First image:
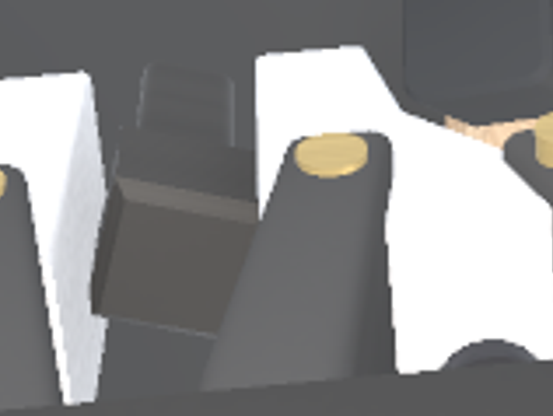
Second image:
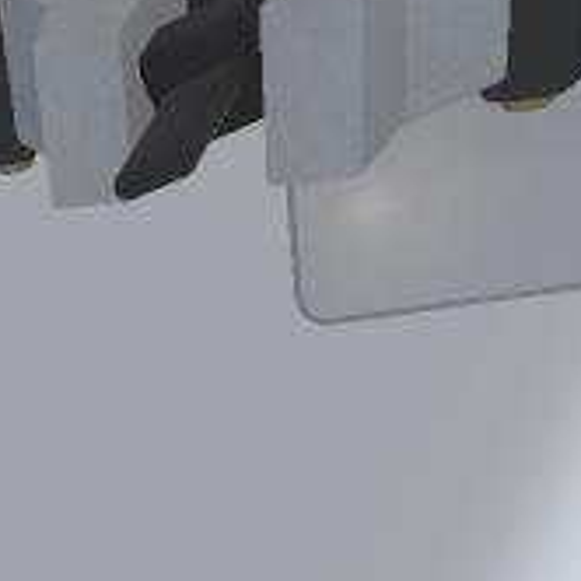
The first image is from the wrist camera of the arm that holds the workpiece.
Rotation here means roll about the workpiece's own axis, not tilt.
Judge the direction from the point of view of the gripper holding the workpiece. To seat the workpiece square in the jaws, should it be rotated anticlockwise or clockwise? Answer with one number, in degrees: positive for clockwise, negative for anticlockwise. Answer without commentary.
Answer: -18
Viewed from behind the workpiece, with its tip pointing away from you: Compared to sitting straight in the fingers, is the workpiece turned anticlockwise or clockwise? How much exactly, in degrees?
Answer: 18° clockwise
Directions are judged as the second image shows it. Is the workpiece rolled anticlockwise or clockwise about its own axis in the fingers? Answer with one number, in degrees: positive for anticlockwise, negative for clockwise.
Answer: 18
